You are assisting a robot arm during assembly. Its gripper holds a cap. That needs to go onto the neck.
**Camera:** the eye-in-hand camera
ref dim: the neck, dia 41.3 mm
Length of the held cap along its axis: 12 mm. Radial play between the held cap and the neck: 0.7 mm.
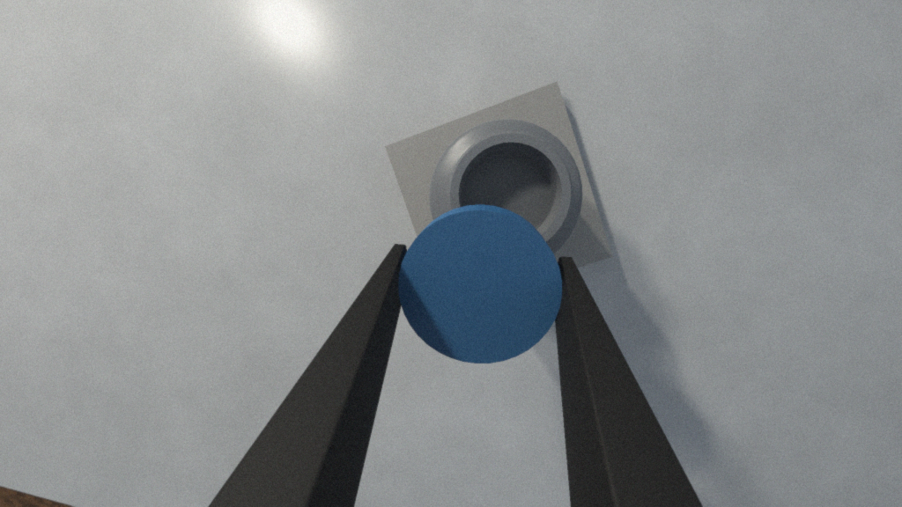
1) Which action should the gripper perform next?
Tilt the cap's tail end 9° toward the top of the picture, pivoting on its leading end. Move the cap 10 mm right and 27 mm toward the top of the picture. Then push it straight on.
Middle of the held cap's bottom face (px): [479, 277]
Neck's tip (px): [509, 194]
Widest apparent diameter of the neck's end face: 122 px
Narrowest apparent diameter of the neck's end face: 119 px
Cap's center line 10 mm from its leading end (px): [478, 288]
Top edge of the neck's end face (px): [510, 133]
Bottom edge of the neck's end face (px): [508, 254]
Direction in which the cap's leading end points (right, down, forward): [0.10, -0.25, 0.96]
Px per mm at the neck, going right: 3.1
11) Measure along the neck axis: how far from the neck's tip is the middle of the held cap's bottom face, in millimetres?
Hard to tell when looking along the axis: roughly 0 to 13 mm. A look from the side would settle it.
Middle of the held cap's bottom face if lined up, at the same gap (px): [511, 193]
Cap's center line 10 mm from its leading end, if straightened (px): [479, 283]
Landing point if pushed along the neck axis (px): [479, 274]
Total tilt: 9°
